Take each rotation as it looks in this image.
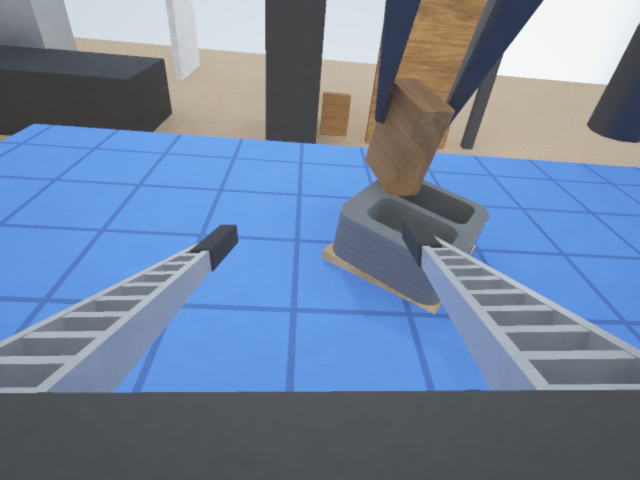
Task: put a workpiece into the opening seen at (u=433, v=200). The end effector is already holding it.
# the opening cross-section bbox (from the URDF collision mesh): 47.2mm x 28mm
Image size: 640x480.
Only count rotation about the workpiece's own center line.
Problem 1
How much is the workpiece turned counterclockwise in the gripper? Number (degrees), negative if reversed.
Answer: +27
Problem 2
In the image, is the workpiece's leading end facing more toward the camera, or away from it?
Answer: Away
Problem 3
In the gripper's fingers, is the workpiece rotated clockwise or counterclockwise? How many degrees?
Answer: Counterclockwise, 27 degrees
